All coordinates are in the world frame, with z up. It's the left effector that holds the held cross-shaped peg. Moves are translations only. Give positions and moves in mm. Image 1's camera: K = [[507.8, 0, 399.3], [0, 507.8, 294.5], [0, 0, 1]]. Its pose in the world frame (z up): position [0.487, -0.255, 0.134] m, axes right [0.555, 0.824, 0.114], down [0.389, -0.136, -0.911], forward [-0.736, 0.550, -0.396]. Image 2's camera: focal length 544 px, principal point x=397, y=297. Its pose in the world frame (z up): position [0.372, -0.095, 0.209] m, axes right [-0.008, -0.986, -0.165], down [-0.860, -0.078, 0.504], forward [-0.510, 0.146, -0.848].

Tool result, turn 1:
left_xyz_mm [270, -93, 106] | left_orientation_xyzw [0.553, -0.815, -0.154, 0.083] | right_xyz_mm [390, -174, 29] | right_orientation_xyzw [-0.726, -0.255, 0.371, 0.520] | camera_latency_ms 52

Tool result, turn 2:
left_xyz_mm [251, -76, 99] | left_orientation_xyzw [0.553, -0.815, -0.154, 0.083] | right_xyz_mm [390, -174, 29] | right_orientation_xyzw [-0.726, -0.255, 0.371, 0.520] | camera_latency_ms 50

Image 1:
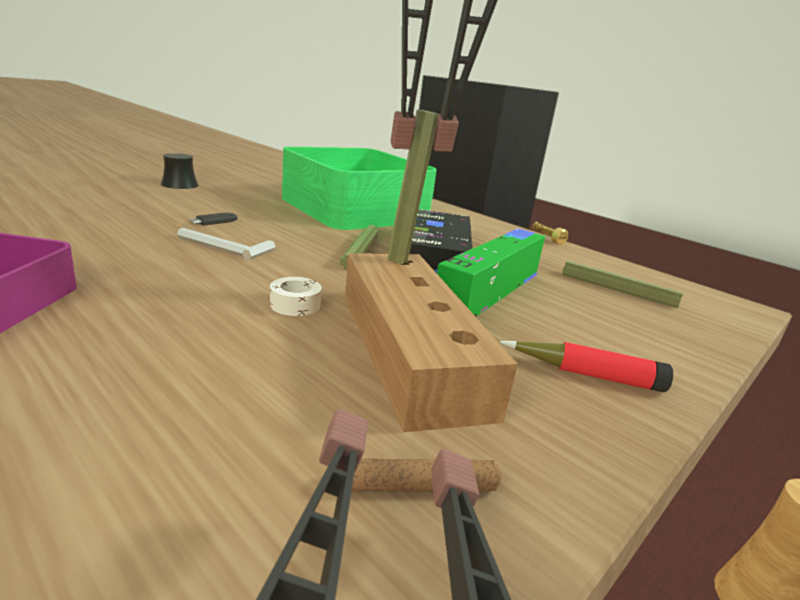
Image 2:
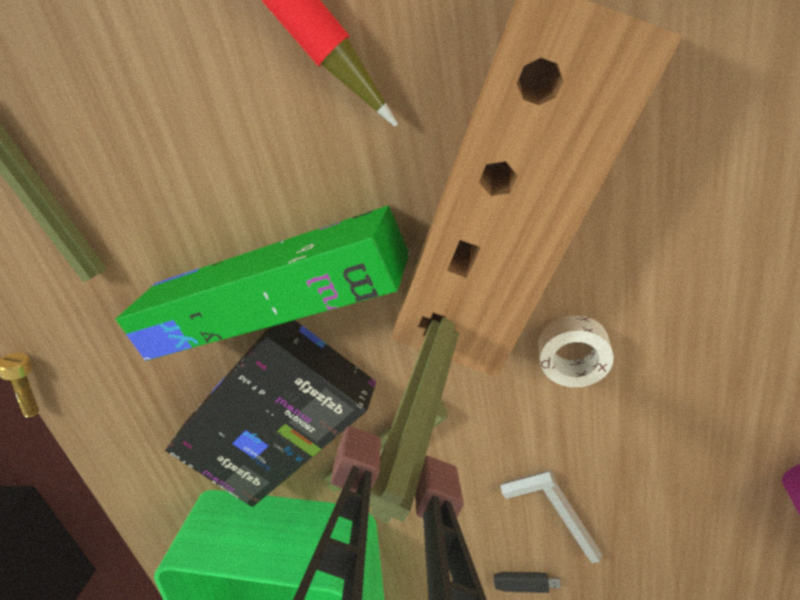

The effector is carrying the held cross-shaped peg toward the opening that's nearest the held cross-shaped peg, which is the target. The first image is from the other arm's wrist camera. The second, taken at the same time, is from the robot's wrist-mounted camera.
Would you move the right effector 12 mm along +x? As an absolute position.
[402, -174, 29]
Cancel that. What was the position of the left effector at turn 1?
[270, -93, 106]
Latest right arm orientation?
[-0.726, -0.255, 0.371, 0.520]
